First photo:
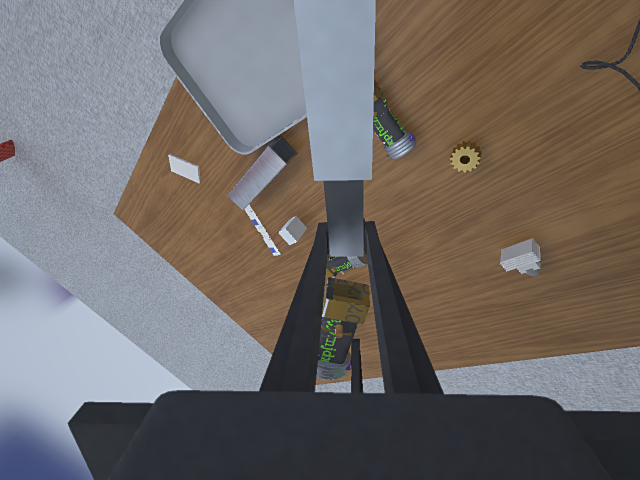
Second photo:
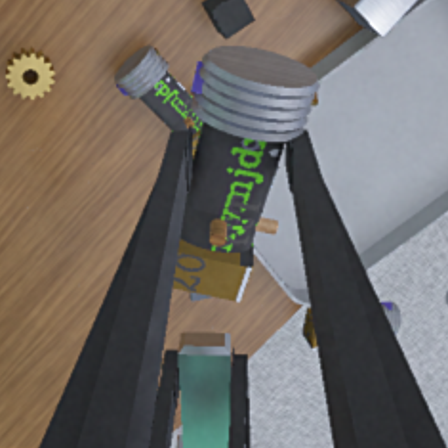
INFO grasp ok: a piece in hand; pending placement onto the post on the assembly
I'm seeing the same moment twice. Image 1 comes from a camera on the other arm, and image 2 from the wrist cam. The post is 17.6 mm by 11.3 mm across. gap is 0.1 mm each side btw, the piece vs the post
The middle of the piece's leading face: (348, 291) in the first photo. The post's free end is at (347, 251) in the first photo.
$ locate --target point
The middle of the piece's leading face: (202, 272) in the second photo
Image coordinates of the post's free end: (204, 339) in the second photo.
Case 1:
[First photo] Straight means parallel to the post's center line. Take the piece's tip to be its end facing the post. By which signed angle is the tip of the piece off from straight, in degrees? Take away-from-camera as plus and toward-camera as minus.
+10°
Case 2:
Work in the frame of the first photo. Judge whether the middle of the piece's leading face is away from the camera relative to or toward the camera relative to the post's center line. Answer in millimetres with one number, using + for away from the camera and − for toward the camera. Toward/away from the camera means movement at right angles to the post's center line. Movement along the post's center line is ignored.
-4.3
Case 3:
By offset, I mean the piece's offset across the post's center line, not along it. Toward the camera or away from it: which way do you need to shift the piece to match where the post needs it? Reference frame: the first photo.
Away
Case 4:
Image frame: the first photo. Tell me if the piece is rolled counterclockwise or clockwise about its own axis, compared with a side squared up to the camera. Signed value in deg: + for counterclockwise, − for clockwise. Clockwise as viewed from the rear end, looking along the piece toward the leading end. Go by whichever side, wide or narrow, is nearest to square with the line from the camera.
-10
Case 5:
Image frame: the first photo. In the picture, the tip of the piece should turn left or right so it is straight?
left
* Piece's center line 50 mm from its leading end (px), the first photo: (331, 345)
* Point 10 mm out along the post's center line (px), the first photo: (347, 263)
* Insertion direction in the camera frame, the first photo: [-0.08, -0.73, -0.68]
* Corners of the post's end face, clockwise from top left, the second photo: (185, 332), (224, 332), (224, 346), (184, 345)
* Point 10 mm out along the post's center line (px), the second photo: (204, 314)
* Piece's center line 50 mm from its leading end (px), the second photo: (240, 143)
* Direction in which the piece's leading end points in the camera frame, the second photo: [-0.20, 0.80, 0.56]
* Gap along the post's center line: 29.6 mm
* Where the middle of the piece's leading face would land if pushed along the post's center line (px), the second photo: (204, 347)
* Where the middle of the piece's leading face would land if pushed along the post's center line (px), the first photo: (346, 257)
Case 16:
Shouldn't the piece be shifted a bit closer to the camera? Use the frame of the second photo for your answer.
No
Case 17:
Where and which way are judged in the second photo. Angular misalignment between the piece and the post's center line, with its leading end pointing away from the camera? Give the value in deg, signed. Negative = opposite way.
12
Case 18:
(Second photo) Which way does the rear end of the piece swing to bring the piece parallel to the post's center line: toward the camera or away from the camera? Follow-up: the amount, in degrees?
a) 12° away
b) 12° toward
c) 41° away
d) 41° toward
a
